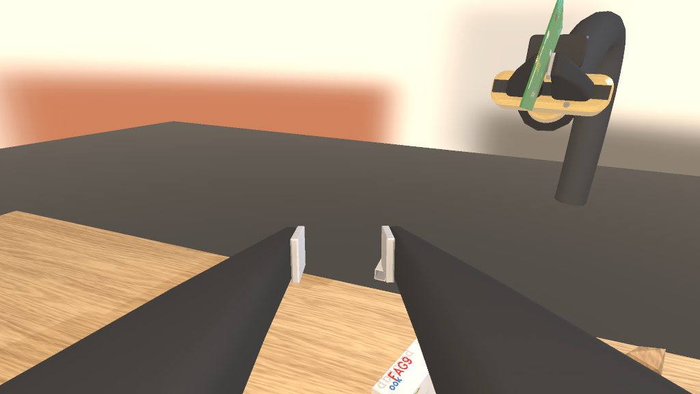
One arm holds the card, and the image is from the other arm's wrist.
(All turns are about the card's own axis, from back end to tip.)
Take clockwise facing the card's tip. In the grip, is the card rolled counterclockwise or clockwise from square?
Clockwise
